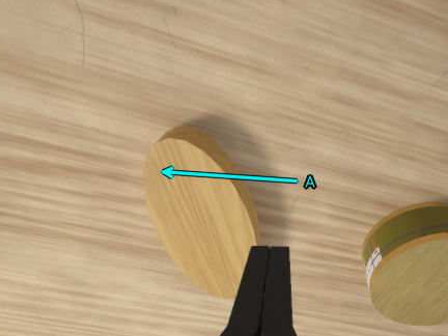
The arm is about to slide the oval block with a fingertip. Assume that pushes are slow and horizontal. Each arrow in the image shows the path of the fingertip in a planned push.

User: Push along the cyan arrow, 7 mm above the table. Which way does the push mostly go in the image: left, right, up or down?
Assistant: left

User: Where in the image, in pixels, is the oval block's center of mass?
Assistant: (209, 225)

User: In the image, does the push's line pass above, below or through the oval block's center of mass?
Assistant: Above it

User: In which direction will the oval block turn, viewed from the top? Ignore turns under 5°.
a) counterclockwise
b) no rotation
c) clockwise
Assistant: a
